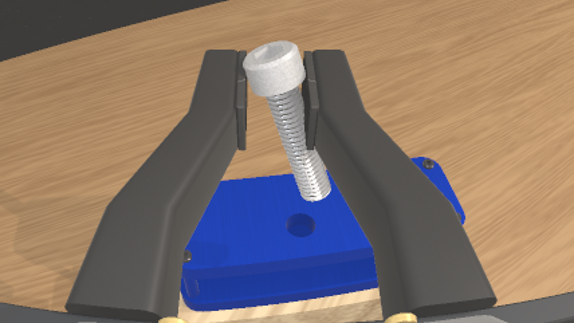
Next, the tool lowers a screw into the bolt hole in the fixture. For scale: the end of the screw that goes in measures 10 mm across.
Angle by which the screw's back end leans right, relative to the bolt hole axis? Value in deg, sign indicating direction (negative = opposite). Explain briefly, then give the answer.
Leading end at (316, 191)
30 mm back along its center line: (289, 113)
If it were straight, that would be at (325, 121)
The difference has a component of 36.3 px left
At about 3.59 px/mm, that's 36.3 / 3.59 = 10.1 mm
Its back end leans asin(10.1 / 30) = 20° that way, so its leading end points right
Answer: -20
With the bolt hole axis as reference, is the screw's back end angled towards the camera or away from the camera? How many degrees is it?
Away, 8 degrees
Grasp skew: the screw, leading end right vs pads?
Yes
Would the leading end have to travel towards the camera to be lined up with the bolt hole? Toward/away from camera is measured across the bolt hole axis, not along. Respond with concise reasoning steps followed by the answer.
Leading end at (316, 191), bolt hole at (300, 225)
Gap along the axis ≈ 34.3 mm
Pushed straight in, it lands at (308, 250)
Its miss has a component of 23.9 px towards the camera
Scale that way ≈ 2.16 px/mm
Offset = 23.9 / 2.16 = 11.1 mm
Answer: No
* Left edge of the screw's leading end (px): (301, 193)
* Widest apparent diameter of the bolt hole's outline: 30 px
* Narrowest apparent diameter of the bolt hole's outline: 24 px
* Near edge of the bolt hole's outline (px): (299, 237)
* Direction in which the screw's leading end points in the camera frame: [0.31, 0.86, 0.41]
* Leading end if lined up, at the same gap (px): (306, 165)
